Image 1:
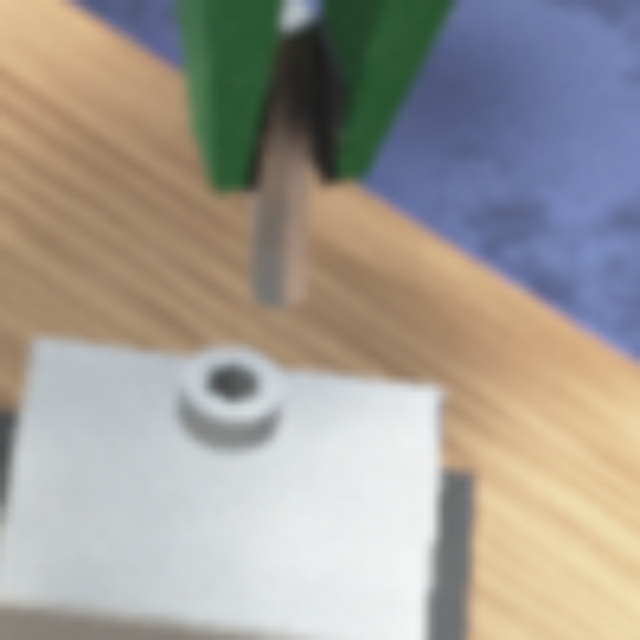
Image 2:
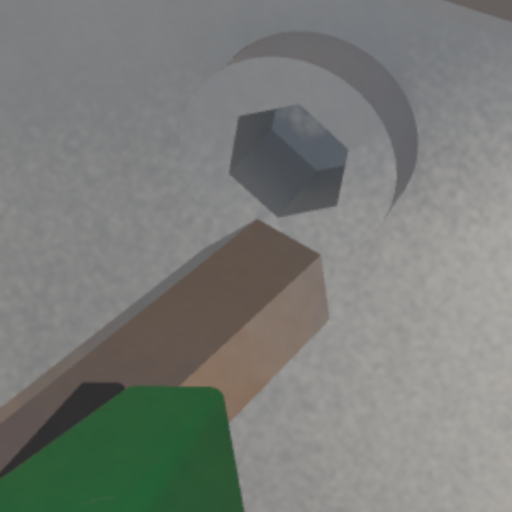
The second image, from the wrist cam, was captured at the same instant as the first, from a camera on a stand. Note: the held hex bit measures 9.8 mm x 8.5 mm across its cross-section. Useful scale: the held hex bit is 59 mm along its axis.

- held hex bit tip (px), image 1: x=277, y=293
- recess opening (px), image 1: x=233, y=383
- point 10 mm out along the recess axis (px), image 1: x=239, y=340
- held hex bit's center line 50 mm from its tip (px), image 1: x=281, y=56
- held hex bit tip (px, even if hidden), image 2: x=270, y=281
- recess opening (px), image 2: x=288, y=161
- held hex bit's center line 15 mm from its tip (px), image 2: x=173, y=368
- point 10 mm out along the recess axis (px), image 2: x=250, y=204
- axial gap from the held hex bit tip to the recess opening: 21.5 mm
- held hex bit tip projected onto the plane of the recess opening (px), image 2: x=349, y=179
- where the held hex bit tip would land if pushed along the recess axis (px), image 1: x=262, y=386
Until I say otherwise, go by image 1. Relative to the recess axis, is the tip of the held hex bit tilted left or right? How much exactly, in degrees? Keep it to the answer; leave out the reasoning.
right, 6°
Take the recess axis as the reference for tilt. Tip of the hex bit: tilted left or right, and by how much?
Right by 6°
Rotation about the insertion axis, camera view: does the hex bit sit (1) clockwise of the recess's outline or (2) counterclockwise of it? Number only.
2
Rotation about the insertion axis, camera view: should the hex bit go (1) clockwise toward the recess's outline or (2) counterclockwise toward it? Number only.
1
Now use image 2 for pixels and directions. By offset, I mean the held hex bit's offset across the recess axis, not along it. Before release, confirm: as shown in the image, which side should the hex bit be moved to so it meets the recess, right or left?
Left
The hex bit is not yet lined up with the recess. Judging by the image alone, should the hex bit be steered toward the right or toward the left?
Toward the left
